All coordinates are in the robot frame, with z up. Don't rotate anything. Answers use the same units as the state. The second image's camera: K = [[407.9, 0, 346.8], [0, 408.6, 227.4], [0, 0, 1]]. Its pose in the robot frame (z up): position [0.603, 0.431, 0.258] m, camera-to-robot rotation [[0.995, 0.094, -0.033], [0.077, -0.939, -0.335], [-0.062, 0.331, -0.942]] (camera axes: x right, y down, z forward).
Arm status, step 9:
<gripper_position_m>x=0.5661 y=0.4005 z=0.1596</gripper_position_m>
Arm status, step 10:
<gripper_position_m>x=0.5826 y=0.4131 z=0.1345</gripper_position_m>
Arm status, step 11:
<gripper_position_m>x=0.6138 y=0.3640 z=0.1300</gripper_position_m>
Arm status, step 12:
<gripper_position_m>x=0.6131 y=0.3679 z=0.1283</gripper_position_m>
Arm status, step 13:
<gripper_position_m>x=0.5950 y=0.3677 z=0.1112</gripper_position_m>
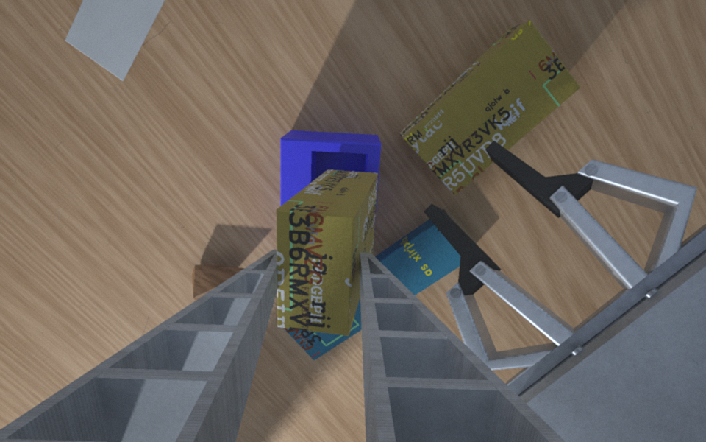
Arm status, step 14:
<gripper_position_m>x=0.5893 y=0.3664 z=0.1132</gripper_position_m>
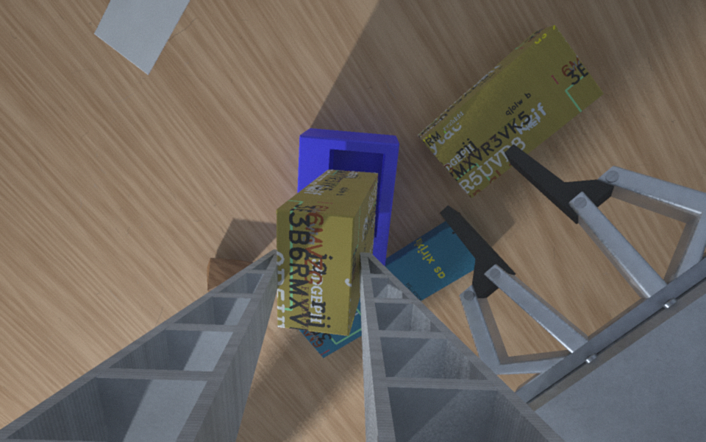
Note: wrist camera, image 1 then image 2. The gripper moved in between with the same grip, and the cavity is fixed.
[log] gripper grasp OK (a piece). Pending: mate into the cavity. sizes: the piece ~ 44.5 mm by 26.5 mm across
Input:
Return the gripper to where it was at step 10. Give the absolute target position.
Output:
x=0.5826 y=0.4131 z=0.1345

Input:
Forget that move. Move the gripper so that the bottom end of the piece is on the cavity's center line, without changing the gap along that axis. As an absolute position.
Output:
x=0.5898 y=0.3738 z=0.1132

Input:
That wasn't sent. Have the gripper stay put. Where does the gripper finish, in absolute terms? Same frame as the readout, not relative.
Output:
x=0.5893 y=0.3664 z=0.1132
